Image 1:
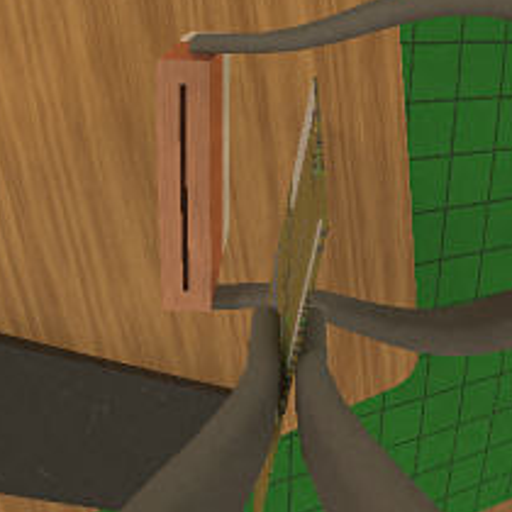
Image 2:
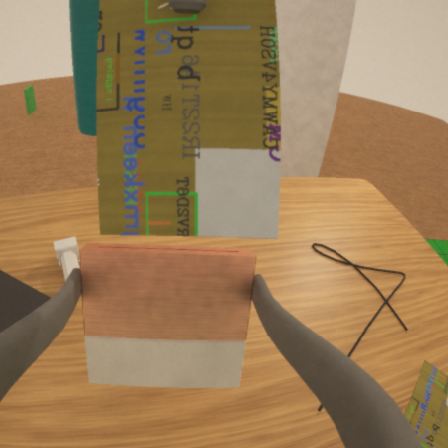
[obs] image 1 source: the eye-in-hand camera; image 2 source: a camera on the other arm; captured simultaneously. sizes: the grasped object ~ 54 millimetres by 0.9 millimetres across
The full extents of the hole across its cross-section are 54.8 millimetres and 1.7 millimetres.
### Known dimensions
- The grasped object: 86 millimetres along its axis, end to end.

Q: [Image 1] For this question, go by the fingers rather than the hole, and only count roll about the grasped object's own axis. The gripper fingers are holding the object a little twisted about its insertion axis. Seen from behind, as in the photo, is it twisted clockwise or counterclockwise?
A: Clockwise
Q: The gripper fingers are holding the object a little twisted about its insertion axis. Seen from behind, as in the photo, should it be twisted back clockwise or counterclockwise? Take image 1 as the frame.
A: Counterclockwise
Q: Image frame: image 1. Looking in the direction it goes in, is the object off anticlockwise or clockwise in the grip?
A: clockwise
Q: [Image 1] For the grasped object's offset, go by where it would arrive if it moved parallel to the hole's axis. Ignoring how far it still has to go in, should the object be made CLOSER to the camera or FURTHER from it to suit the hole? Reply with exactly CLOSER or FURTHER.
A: FURTHER
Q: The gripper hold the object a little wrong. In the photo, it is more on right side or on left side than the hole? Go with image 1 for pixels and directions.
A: Right side
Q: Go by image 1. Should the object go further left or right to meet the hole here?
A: left
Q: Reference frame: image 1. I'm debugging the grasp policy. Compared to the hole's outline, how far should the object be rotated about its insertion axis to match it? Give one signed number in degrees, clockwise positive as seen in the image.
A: -9°
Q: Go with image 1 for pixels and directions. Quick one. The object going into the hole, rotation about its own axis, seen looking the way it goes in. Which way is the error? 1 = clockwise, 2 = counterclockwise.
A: 1
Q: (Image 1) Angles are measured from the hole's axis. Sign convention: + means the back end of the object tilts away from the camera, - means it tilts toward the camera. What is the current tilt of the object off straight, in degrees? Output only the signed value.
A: +3
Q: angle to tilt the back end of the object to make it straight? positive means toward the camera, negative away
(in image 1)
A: +3°
